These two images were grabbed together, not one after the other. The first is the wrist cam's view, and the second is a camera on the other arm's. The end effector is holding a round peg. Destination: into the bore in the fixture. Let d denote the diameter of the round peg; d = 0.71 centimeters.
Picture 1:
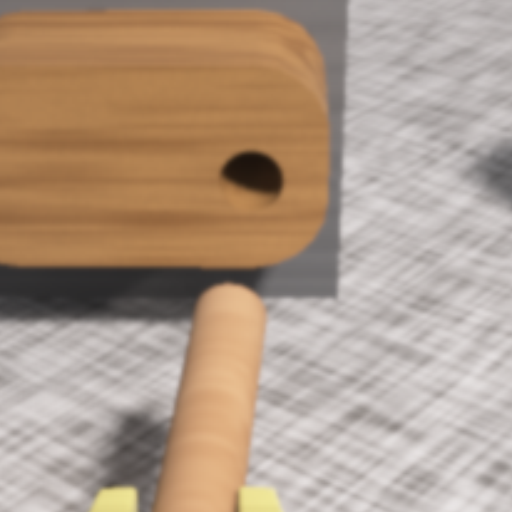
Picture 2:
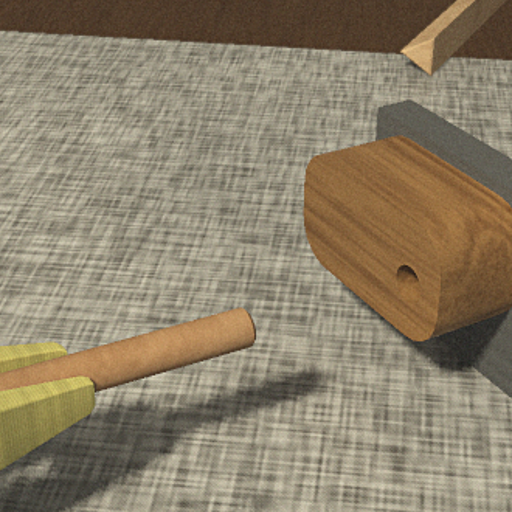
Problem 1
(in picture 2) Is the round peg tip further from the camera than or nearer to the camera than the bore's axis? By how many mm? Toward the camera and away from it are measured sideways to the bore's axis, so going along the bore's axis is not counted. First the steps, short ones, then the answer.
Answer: Picture 2: tip at [248, 326], bore at [408, 284]
Picture 1: tip at [231, 313], bore at [251, 181]
Let g be the gap along the axis, d the offset away from picture 2's camera, and s the offset downward in picture 2
s ≈ -1.6 mm
In picture 2 it looks 28.3 mm out along the axis: 0.85 g + 0.53 d = 28.3
In picture 1 it looks -1.4 mm across the axis (right is positive): -0.75 d + 0.66 s = -1.4
Solving: g = 33.0 mm, d = 0.5 mm
Answer: further, 0.5 mm
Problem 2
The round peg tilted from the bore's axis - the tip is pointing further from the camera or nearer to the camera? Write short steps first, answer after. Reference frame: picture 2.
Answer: If it were straight, the round peg would be seen about 66° from end-on
It's seen about 69° from end-on
Its back end leans 69 - 66 = 3° further from the camera, so its tip points nearer to the camera
Answer: nearer
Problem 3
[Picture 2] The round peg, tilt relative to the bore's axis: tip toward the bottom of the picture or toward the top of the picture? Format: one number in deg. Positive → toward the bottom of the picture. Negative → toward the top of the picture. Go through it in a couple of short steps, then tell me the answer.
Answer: Tip at [248, 326]
30 mm back along its center line: [83, 373]
If it were straight, that would be at [86, 377]
The difference has a component of 5.4 px toward the top of the picture
At about 6.18 px/mm, that's 5.4 / 6.18 = 0.9 mm
Its back end leans asin(0.9 / 30) = 2° that way, so its tip points toward the bottom of the picture
Answer: 2
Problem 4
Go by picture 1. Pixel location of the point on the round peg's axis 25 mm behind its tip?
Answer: [205, 463]
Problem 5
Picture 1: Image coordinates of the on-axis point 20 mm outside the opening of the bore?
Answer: [247, 260]
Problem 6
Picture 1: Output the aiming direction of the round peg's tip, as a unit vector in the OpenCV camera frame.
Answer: [0.09, -0.58, 0.81]
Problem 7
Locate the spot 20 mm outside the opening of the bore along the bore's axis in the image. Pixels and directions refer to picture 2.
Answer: [317, 314]
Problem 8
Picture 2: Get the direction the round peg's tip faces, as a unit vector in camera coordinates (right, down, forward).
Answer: [0.89, -0.24, 0.40]
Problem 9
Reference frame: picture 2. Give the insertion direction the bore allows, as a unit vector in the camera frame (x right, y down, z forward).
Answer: [0.86, -0.27, 0.44]
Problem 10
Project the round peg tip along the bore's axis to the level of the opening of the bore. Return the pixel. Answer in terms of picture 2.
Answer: [404, 276]
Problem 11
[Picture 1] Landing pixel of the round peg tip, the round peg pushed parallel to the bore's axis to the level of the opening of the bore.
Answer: [239, 173]
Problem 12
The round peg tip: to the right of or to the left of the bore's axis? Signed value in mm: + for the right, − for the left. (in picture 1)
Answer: -1.4
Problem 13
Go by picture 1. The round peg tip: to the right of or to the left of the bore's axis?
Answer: left
